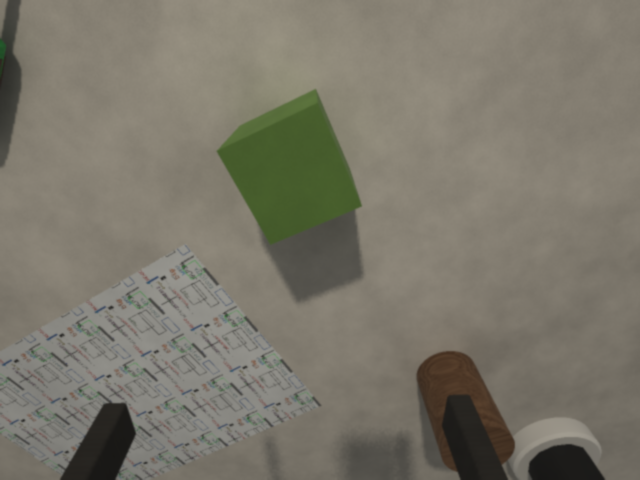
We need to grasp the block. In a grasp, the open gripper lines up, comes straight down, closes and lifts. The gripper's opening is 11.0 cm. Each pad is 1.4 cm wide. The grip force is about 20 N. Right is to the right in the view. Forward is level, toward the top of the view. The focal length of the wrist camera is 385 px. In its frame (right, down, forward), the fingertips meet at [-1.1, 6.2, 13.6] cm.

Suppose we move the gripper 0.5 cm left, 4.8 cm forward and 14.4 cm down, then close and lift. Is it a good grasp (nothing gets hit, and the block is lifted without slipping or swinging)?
Yes

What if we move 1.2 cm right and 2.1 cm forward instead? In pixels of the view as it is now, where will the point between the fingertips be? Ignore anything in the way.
[324, 369]

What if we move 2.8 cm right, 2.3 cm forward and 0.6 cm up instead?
[373, 377]

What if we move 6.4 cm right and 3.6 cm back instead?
[452, 474]

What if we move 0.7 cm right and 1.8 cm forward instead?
[307, 376]

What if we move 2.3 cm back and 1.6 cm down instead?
[294, 419]
